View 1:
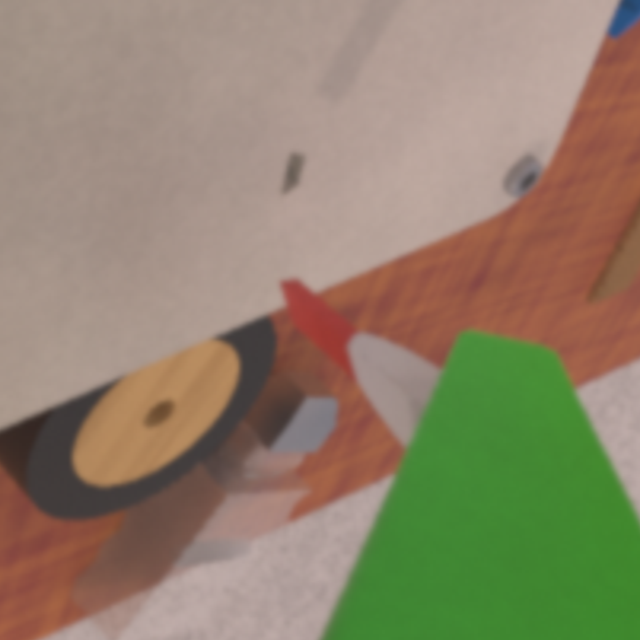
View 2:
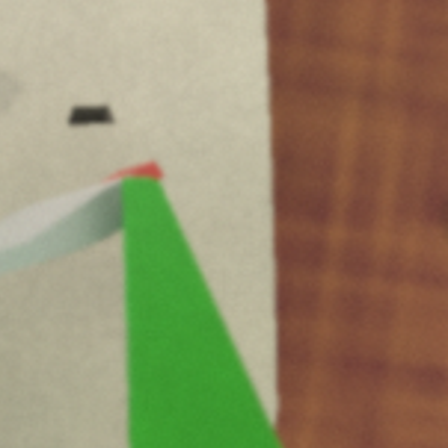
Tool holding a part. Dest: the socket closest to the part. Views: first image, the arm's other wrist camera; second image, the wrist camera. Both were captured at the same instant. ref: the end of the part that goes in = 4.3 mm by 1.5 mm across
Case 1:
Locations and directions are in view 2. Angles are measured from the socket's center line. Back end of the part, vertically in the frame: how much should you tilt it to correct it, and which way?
12°, up

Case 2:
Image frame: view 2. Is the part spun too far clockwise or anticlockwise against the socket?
anticlockwise

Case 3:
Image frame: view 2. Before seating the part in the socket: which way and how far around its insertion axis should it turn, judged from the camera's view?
clockwise 16°

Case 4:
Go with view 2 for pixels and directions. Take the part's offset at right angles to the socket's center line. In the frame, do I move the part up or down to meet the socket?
up

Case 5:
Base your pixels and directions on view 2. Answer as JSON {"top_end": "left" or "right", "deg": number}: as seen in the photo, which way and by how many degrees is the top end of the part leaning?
{"top_end": "left", "deg": 17}

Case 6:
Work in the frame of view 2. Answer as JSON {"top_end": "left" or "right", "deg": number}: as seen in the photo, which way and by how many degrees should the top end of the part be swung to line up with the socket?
{"top_end": "right", "deg": 17}

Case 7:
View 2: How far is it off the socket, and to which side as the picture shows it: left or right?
4.1 mm to the right

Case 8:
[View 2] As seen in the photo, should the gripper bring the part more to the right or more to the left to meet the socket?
It should bring it more to the left.
